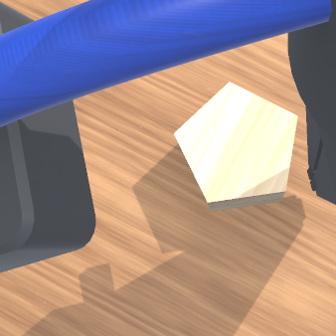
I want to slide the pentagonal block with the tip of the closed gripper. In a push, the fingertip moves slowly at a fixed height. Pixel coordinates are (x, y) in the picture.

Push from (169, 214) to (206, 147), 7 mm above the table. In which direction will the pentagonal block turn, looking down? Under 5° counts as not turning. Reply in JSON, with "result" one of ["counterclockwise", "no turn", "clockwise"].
{"result": "clockwise"}
